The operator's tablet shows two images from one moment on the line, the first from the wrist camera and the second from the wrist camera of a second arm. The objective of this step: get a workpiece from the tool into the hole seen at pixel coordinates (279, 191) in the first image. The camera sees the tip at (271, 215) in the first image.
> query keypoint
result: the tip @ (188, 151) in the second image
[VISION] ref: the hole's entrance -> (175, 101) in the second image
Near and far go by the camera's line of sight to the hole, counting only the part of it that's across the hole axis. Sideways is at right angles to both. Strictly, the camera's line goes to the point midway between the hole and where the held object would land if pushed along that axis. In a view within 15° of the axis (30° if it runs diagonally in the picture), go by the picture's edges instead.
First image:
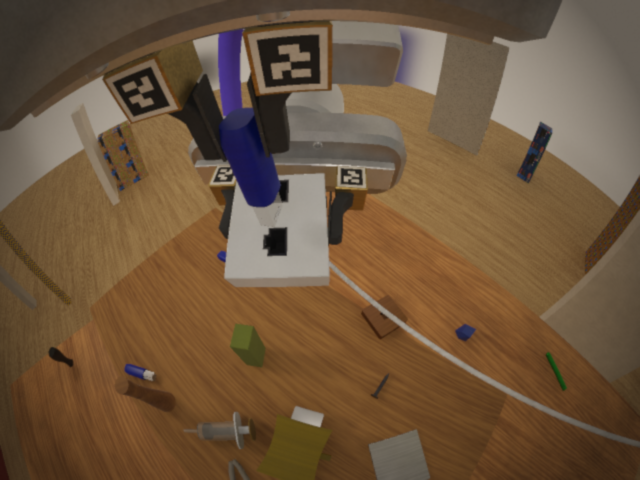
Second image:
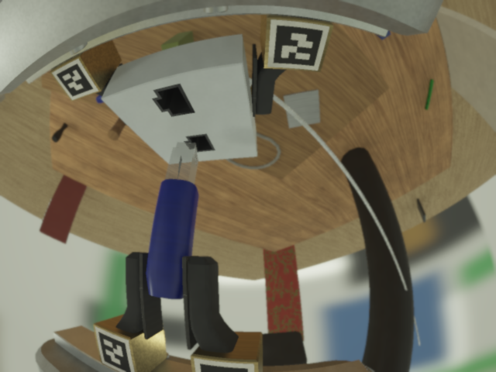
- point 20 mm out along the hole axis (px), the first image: (273, 165)
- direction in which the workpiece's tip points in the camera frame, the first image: [0.07, 0.51, 0.86]
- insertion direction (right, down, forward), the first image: [0.02, 0.40, 0.92]
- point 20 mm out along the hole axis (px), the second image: (164, 158)
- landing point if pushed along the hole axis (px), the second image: (190, 133)
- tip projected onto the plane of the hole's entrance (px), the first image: (275, 224)
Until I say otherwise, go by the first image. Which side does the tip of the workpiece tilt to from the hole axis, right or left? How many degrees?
0°
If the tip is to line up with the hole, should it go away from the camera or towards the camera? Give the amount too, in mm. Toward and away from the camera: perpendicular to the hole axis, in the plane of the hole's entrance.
17.2 mm away
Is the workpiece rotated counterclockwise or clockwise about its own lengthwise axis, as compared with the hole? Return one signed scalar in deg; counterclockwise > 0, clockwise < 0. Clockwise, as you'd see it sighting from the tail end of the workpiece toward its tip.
-14
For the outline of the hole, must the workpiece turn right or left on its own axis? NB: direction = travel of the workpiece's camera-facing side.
right
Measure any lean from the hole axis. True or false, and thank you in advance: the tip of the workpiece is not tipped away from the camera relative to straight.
True
